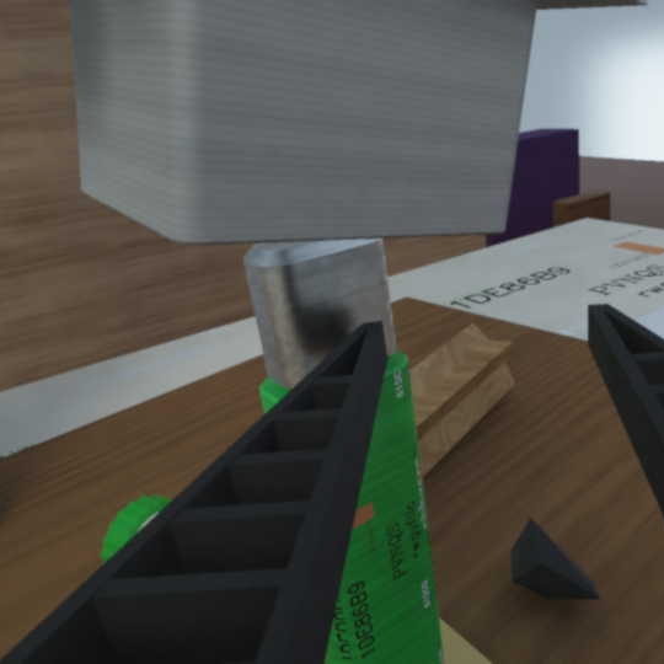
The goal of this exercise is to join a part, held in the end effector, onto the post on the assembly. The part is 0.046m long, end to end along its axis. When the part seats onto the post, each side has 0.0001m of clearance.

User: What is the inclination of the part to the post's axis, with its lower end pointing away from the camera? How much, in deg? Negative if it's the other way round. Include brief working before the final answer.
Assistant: If it were straight, the part would be seen about 80° from end-on
It's seen about 81° from end-on
Its rear end leans 81 - 80 = 1° away from the camera, so its lower end points towards the camera
Answer: -1

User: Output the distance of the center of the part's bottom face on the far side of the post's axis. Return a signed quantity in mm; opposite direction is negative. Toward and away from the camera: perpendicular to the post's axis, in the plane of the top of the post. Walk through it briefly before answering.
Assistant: Lower end at (304, 213), post at (312, 235)
Gap along the axis ≈ 12.2 mm
Pushed straight on, it lands at (323, 323)
Its miss has a component of 84.1 px towards the camera
Scale that way ≈ 1.86 px/mm
Offset = 84.1 / 1.86 = 45.2 mm
Answer: -45.2

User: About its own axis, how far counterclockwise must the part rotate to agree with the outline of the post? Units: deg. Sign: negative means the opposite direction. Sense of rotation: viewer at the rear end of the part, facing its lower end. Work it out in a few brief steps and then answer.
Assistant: Across its lower end, its midline runs from (120, 214) to (434, 212)
Matched to the post, that would run from (117, 213) to (437, 213)
So it's rolled about 2° counterclockwise
Answer: -2

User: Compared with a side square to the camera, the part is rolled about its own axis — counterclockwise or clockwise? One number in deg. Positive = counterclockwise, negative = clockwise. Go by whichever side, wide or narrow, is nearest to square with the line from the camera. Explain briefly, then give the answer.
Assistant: Across its lower end, its midline runs from (120, 214) to (434, 212)
Square to the camera, that would run from (116, 197) to (471, 228)
So it's rolled about 31° counterclockwise
Answer: 31

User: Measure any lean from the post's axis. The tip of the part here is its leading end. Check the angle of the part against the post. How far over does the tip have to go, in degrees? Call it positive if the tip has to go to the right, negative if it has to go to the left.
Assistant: +12°
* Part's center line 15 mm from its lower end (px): (311, 56)
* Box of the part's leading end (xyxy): [76, 191, 512, 247]
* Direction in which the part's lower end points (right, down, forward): [-0.12, 0.94, 0.32]
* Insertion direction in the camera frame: [0.08, 0.92, 0.38]
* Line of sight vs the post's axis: 78°
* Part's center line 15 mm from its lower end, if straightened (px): (277, 55)
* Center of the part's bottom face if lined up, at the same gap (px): (300, 163)
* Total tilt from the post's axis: 12°
